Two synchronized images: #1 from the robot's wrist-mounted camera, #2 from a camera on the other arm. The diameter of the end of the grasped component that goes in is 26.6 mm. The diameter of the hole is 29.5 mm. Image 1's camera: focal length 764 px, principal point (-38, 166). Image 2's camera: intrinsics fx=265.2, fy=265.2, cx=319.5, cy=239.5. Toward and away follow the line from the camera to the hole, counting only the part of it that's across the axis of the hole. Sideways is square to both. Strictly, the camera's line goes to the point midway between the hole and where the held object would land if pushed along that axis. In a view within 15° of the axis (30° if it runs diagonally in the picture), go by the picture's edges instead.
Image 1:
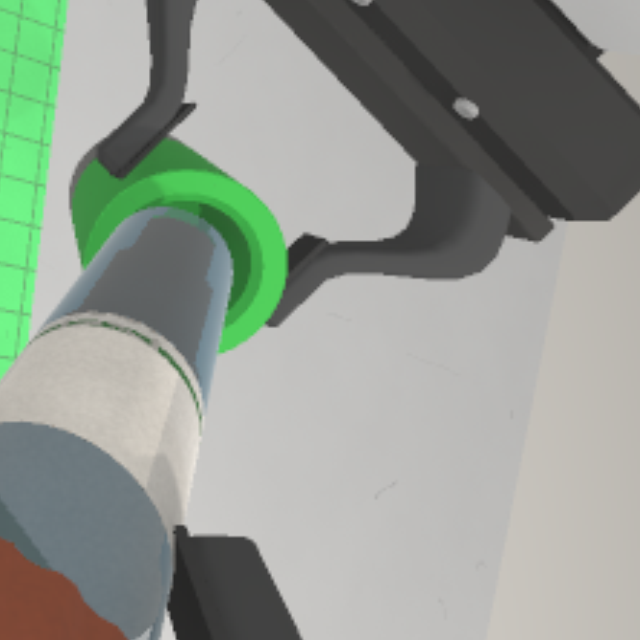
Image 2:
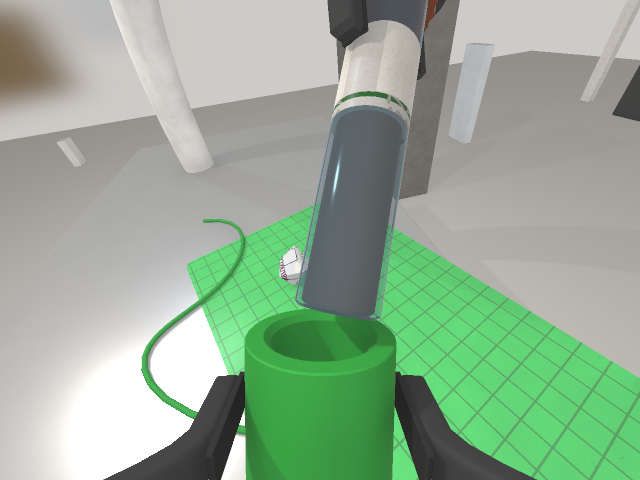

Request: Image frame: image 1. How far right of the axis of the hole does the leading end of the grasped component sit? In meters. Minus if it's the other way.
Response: -0.0030
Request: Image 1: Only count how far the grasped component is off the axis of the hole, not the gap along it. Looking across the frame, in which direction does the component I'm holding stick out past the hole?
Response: To the left.
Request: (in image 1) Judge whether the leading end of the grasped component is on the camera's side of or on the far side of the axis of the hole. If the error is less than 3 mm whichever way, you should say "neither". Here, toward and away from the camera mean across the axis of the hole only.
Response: camera's side
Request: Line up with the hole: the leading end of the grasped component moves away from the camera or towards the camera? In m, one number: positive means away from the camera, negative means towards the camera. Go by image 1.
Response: +0.0043
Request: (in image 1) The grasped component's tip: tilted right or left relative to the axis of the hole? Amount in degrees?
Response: right, 16 degrees
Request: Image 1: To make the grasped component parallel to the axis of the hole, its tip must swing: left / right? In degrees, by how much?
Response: left, 16 degrees
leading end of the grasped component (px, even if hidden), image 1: (167, 266)
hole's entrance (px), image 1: (184, 267)
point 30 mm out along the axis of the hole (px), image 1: (216, 316)
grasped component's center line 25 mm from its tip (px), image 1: (147, 308)
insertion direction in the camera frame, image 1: [0.09, -0.17, 0.98]
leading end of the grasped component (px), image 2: (336, 311)
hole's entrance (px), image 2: (320, 332)
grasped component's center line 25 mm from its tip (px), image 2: (350, 232)
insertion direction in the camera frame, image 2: [-0.01, 1.00, 0.07]
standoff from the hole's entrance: 0.0057 m
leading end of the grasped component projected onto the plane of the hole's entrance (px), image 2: (336, 329)
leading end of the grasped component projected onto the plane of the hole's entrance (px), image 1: (162, 258)
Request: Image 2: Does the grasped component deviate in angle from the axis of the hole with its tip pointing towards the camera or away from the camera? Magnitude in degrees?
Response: towards, 14 degrees
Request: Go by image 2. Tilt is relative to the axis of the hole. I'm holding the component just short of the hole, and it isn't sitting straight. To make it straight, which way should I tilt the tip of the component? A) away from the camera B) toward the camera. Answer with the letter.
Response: A
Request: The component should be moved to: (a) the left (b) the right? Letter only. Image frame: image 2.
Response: a
